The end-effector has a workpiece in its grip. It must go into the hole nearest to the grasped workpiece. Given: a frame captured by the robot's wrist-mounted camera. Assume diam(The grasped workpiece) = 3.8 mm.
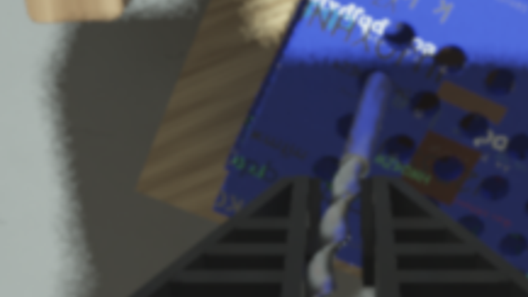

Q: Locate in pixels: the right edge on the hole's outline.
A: (390, 84)
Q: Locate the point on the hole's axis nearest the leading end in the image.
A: (374, 91)
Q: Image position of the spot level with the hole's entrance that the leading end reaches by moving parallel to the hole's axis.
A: (379, 74)
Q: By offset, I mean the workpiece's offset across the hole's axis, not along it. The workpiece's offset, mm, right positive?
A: 0.7 mm
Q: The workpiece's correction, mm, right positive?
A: -0.7 mm
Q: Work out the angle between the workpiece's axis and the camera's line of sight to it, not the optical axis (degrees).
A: 28°
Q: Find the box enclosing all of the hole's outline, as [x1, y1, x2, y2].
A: [358, 69, 390, 97]
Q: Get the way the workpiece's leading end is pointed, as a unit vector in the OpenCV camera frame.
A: [0.17, -0.57, 0.80]
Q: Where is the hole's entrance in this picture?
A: (374, 83)
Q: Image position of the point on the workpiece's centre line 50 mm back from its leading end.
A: (316, 293)
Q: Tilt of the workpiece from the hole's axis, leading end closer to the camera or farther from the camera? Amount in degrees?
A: 0°
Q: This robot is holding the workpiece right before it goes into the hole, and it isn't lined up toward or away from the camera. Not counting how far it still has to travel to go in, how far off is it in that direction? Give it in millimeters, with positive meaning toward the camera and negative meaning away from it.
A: +1.6 mm
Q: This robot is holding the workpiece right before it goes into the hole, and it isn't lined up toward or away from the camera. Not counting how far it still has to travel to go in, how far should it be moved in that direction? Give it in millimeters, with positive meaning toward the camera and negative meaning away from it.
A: -1.6 mm
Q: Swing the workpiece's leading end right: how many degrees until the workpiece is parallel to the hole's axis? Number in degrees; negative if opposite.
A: -7
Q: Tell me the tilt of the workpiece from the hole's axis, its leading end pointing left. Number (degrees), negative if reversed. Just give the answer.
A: -7
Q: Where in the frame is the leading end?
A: (379, 82)
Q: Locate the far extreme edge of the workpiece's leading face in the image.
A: (379, 93)
